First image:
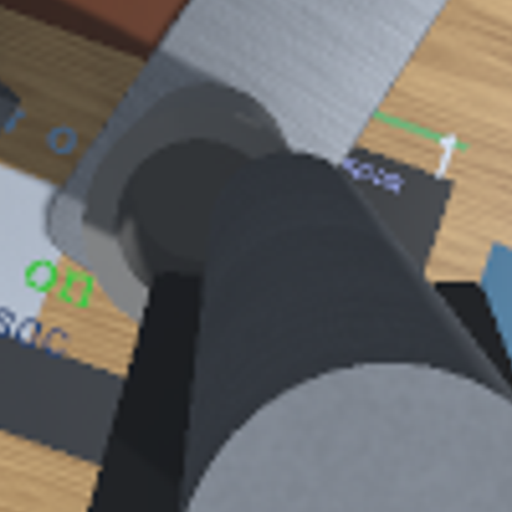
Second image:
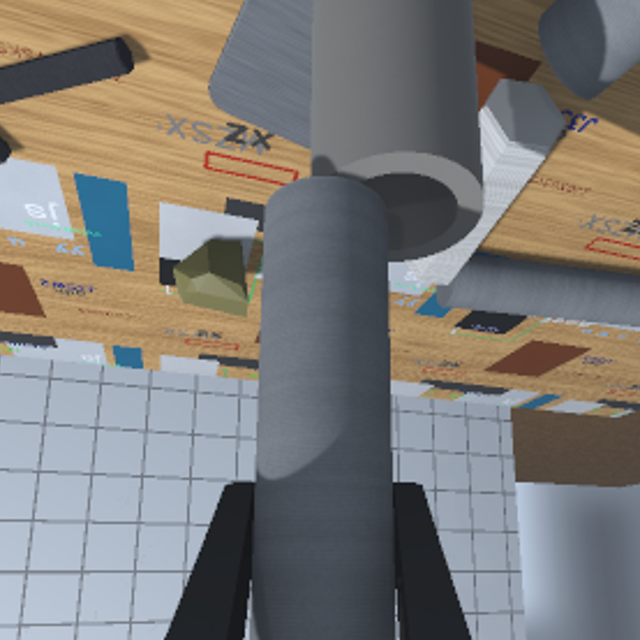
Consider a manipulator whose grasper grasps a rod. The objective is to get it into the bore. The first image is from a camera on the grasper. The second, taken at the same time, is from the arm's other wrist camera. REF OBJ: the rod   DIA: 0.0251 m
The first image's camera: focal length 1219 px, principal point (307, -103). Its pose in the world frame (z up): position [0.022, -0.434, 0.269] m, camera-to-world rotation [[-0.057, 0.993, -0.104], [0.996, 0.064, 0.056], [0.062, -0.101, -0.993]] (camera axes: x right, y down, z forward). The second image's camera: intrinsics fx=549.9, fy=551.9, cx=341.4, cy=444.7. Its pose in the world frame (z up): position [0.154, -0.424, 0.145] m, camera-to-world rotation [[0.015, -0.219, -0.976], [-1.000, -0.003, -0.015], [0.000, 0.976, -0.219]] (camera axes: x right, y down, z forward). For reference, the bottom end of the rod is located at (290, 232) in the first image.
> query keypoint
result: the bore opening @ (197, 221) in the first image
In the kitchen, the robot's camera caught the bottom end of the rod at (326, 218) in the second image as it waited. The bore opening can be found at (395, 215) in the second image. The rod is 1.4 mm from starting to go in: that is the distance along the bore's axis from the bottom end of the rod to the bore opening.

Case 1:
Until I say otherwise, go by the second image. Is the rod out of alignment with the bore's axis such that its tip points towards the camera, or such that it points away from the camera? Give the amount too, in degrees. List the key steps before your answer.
If it were straight, the rod would be seen about 55° from end-on
It's seen about 55° from end-on
Its back end leans 55 - 55 = 0°
So: 0°

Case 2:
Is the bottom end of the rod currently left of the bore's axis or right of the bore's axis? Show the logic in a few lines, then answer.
Tip at (326, 218), bore at (395, 215)
Gap along the axis ≈ 1.4 mm
Pushed straight in, it lands at (326, 212)
Its miss has a component of 69.8 px left
Scale that way ≈ 4.85 px/mm
Offset = 69.8 / 4.85 = 14.4 mm
So: left

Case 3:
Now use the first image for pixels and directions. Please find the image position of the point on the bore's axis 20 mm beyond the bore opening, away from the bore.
(193, 244)

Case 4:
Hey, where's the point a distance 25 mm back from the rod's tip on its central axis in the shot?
(299, 264)

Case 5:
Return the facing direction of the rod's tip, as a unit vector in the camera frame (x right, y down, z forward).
[-0.06, 0.10, 0.99]

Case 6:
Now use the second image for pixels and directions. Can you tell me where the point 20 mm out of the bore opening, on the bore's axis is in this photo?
(398, 304)

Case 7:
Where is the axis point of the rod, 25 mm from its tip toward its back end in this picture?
(325, 332)

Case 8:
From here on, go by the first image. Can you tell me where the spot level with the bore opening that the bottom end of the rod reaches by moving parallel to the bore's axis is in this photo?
(289, 230)

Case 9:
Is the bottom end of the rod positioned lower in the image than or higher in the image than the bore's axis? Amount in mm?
1.6 mm lower

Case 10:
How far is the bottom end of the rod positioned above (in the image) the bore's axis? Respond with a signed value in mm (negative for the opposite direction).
-1.6
